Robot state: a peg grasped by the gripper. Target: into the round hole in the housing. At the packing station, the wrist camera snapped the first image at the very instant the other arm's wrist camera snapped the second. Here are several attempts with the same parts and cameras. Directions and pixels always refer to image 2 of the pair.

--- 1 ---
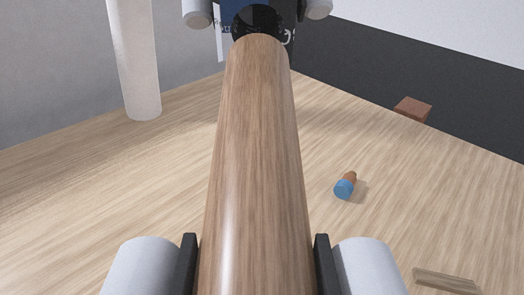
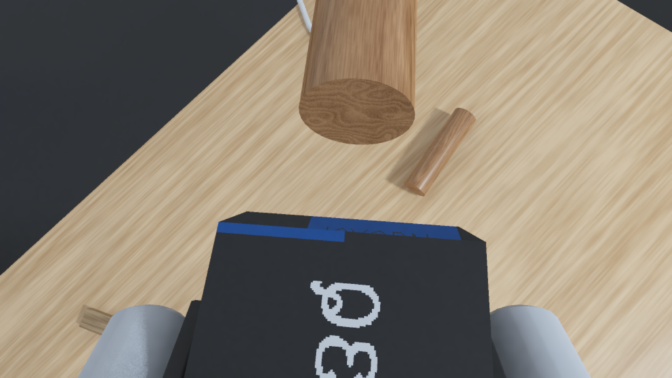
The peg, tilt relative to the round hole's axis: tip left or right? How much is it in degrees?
0°
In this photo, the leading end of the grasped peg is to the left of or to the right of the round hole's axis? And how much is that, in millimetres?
0.0 mm
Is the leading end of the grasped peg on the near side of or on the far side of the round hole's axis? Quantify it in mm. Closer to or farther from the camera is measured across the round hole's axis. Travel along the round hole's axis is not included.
near side, 0.1 mm
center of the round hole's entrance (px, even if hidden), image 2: (344, 245)

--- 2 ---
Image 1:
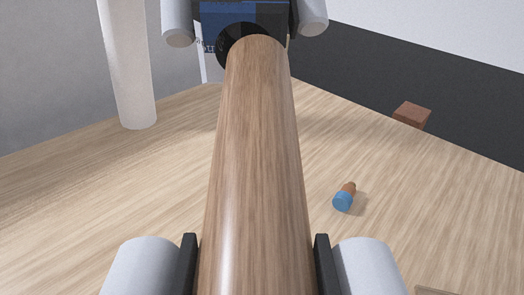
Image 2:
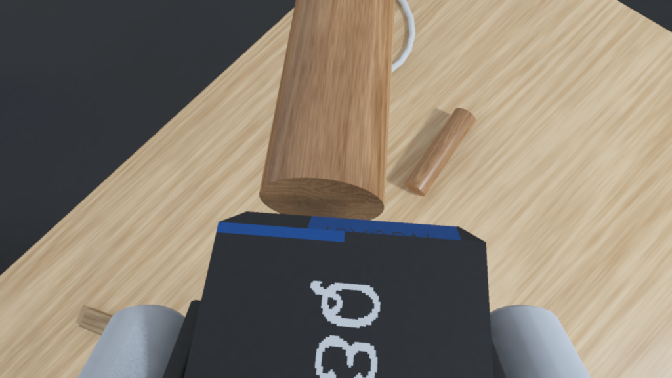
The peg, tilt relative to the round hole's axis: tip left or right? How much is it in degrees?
0°
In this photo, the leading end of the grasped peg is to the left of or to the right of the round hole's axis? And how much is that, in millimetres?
left, 4.4 mm
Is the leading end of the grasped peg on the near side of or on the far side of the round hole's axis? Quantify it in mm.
far side, 1.3 mm
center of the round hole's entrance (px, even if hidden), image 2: (344, 245)

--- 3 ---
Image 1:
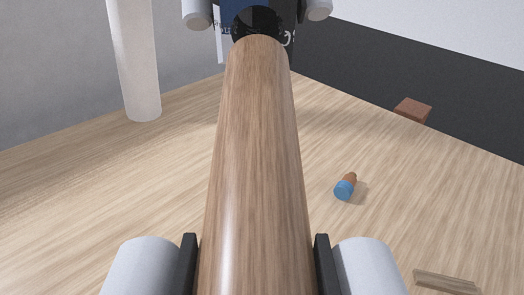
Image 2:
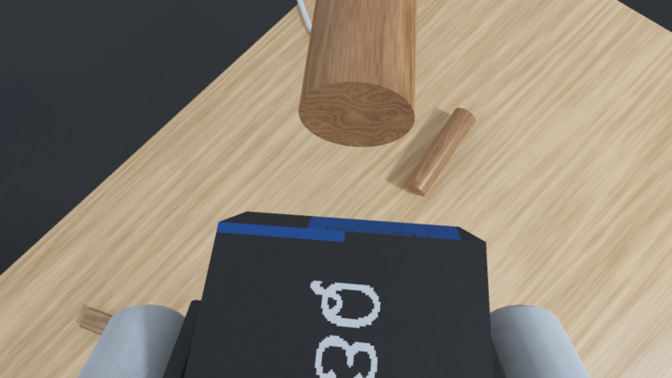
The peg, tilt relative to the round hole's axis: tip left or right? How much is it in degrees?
0°
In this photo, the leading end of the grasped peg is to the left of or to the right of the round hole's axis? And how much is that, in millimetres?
0.0 mm
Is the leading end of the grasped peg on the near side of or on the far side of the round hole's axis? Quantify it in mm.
0.0 mm
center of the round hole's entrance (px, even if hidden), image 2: (344, 245)

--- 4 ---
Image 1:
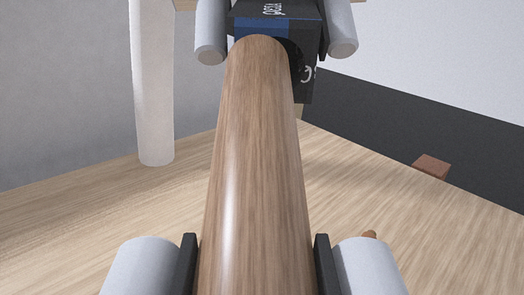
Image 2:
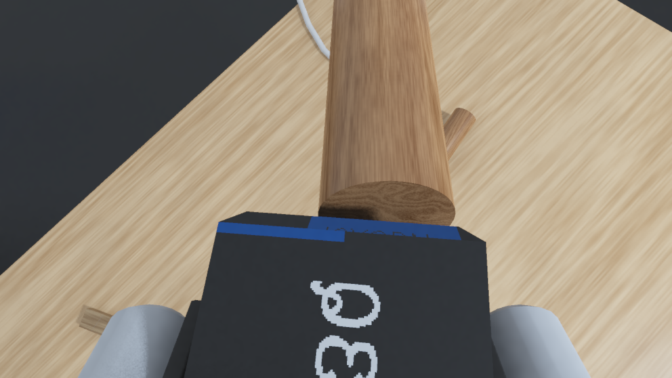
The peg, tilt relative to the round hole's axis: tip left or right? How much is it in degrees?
right, 4°
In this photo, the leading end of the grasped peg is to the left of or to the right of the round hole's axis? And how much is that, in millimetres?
right, 6.0 mm
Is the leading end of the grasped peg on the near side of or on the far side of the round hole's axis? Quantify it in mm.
near side, 2.5 mm
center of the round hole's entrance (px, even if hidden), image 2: (344, 245)

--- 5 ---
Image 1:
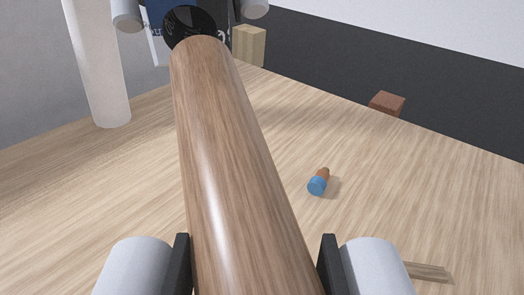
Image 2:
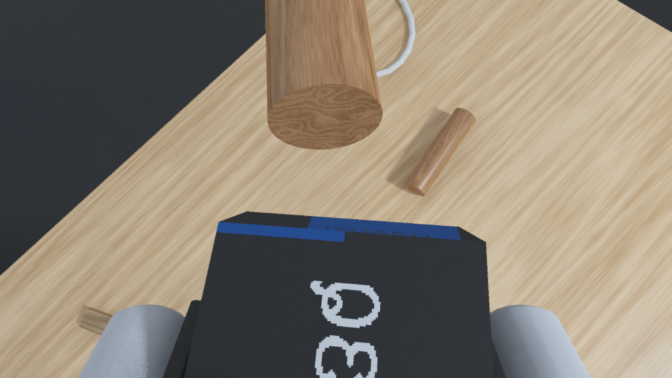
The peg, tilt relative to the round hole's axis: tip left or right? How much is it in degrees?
right, 10°
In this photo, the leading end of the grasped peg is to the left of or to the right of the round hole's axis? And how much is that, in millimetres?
left, 5.4 mm
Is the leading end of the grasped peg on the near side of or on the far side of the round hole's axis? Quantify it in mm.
far side, 0.9 mm
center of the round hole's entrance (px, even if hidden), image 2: (344, 245)

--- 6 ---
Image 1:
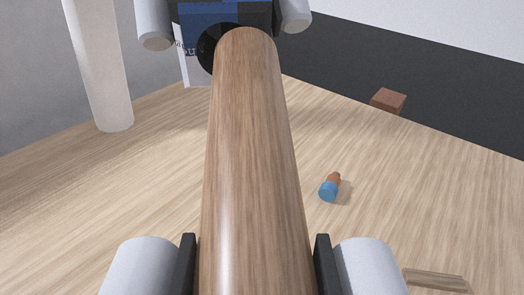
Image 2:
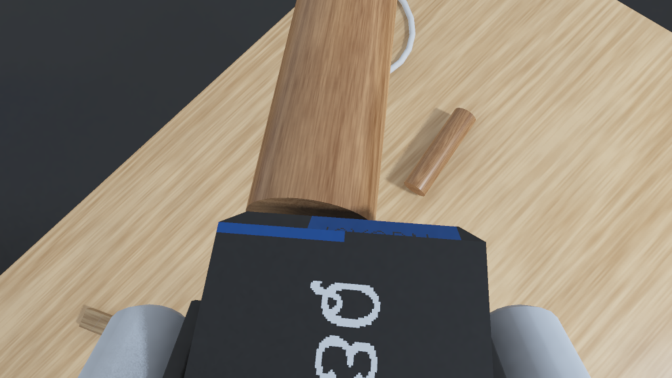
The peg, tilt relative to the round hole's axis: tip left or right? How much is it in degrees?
left, 2°
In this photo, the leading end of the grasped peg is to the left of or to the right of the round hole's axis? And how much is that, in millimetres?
left, 5.8 mm
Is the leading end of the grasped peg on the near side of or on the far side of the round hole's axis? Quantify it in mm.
far side, 0.6 mm
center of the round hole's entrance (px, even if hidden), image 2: (344, 245)
